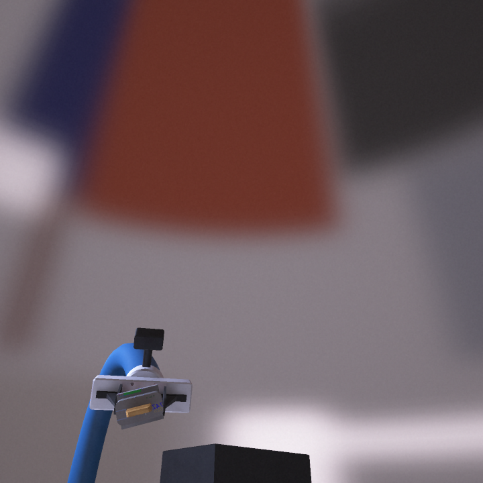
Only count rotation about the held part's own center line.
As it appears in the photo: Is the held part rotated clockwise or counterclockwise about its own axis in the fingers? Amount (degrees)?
16° counterclockwise
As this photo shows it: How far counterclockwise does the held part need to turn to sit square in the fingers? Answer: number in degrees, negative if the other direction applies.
-16
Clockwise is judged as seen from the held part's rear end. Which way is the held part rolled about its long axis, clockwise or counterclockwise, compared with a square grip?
Clockwise
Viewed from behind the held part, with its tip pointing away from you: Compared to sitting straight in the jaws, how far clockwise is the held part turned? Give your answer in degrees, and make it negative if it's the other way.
+16
